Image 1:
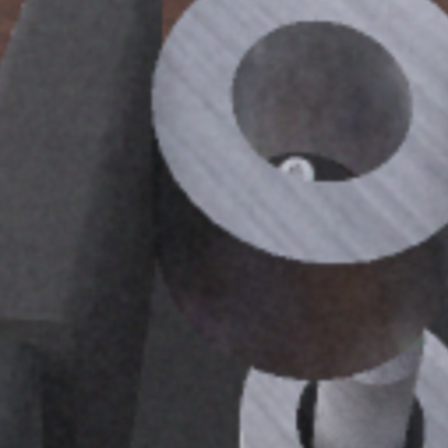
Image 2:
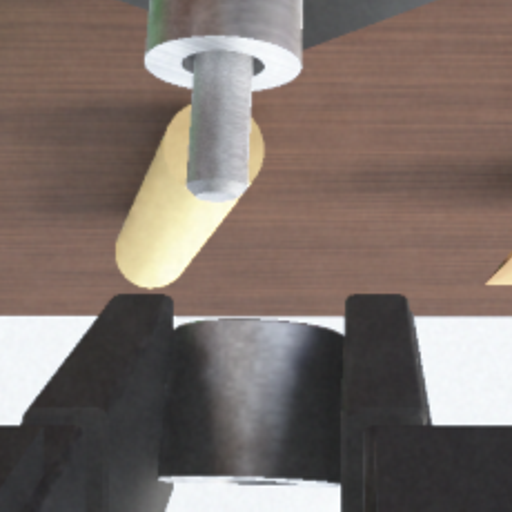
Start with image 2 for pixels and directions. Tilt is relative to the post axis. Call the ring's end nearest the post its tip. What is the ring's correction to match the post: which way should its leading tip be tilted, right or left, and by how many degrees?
Left, 2 degrees

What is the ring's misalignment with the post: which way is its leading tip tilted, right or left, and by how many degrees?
Right, 2 degrees

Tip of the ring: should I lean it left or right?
Left.

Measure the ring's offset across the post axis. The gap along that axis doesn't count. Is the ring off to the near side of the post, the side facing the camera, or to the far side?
near

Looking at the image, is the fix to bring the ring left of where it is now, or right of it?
The fix is to bring it left.
